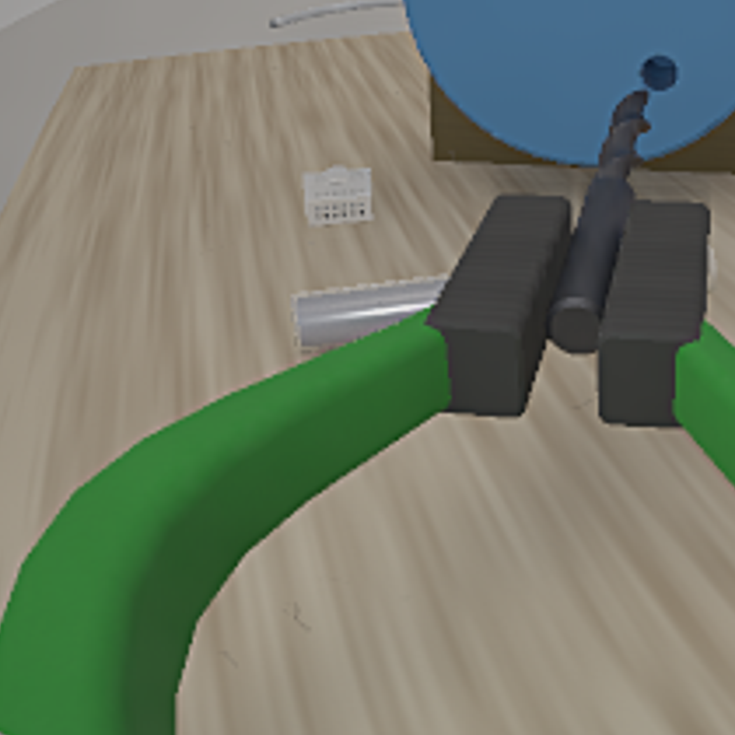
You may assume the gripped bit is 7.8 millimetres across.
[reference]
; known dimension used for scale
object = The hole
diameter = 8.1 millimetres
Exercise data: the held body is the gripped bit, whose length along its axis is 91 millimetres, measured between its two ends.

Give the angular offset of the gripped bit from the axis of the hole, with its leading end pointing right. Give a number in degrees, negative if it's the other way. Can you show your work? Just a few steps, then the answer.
Leading end at x=636, y=104
50 mm back along its center line: x=611, y=197
If it were straight, that would be at x=607, y=197
The difference has a component of 4.2 px right
At about 6.54 px/mm, that's 4.2 / 6.54 = 0.6 mm
Its tail end leans asin(0.6 / 50) = 1° that way, so its leading end points left
So: -1

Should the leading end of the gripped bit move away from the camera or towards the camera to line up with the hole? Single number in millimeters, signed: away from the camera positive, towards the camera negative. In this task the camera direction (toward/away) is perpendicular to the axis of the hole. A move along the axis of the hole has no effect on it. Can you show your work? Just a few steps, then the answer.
Leading end at x=636, y=104, hole at x=659, y=74
Gap along the axis ≈ 20.4 mm
Pushed straight in, it lands at x=644, y=78
Its miss has a component of 8.7 px away from the camera
Scale that way ≈ 4.4 px/mm
Offset = 8.7 / 4.4 = 2.0 mm
So: -2.0

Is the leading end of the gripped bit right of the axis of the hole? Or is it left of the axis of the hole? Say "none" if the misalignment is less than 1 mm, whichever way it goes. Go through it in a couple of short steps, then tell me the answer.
Leading end at x=636, y=104, hole at x=659, y=74
Gap along the axis ≈ 20.4 mm
Pushed straight in, it lands at x=644, y=78
Its miss has a component of 12.9 px left
Scale that way ≈ 4.56 px/mm
Offset = 12.9 / 4.56 = 2.8 mm
So: Left
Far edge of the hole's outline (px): x=654, y=91
